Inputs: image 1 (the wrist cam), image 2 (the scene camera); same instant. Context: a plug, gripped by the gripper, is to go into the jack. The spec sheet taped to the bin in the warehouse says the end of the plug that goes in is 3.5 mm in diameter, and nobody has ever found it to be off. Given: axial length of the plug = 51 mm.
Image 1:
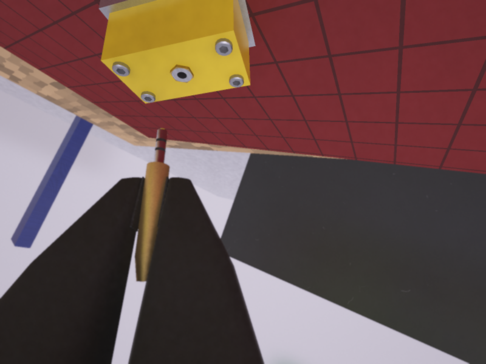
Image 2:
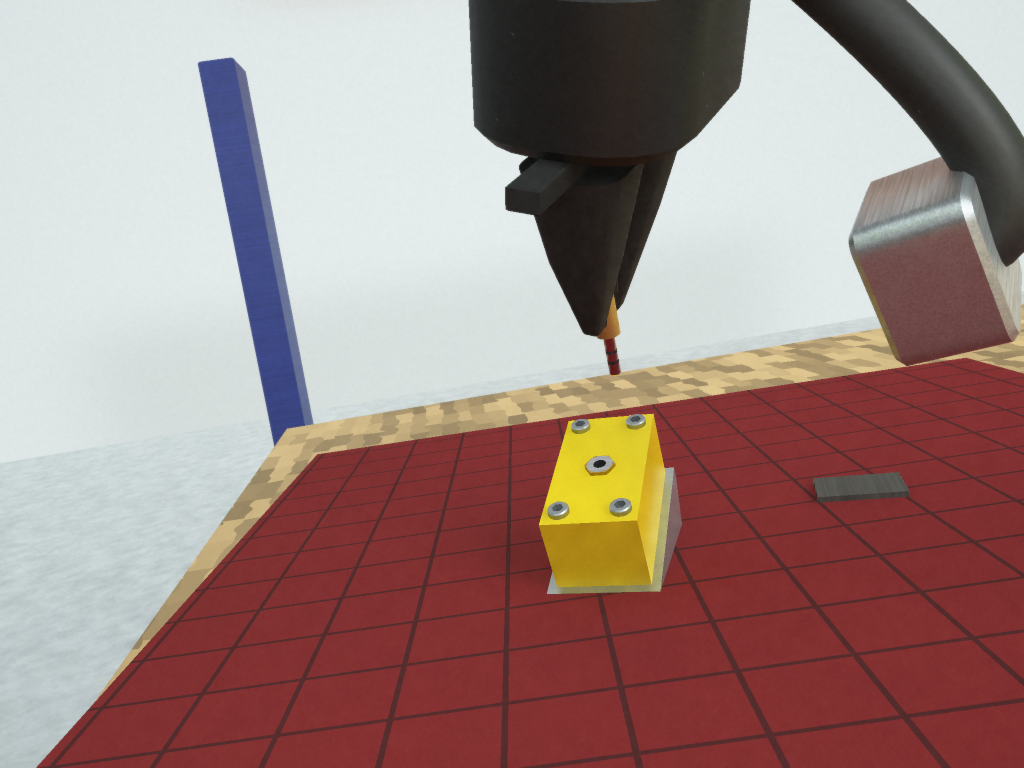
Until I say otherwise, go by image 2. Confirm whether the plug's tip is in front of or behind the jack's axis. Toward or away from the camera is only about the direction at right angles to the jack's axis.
In front
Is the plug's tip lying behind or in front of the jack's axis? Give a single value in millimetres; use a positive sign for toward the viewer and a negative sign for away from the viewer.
+3.1
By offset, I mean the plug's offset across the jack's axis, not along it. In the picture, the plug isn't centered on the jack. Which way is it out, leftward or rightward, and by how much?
Rightward, 11.4 mm
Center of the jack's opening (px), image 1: (182, 75)
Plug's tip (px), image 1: (162, 130)
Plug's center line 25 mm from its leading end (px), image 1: (154, 197)
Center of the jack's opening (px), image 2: (599, 463)
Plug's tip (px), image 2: (615, 373)
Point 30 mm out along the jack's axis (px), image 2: (580, 387)
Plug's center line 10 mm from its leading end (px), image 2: (610, 345)
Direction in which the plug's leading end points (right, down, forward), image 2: [0.21, 0.85, 0.48]
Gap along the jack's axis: 33.8 mm
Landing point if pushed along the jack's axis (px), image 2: (635, 461)
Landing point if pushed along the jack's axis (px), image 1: (168, 55)
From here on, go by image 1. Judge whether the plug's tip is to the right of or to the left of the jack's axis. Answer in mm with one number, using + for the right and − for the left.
-5.9
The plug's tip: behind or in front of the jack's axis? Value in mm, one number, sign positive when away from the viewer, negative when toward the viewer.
-10.2
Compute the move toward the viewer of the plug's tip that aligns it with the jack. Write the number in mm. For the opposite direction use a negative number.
-10.2
